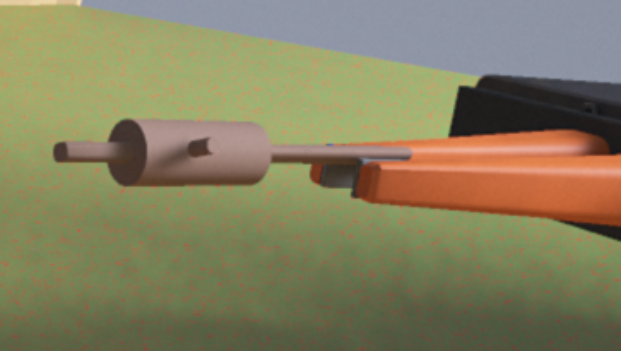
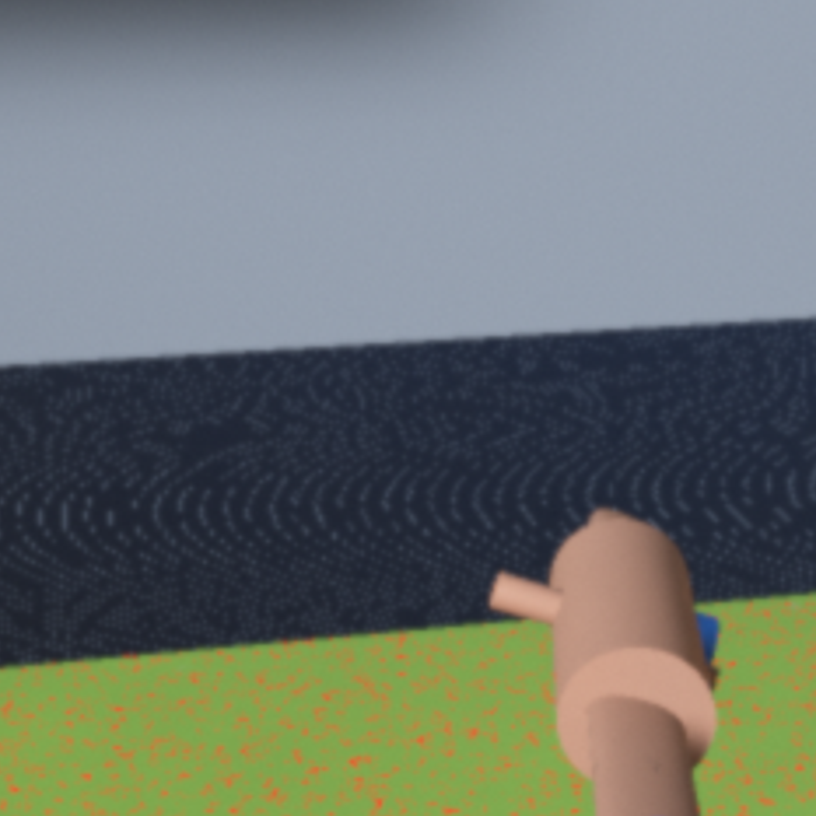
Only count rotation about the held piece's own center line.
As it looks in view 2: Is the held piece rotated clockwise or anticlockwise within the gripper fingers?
Clockwise

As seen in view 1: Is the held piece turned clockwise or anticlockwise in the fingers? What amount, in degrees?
19.1° anticlockwise

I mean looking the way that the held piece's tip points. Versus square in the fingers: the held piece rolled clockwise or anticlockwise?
Clockwise
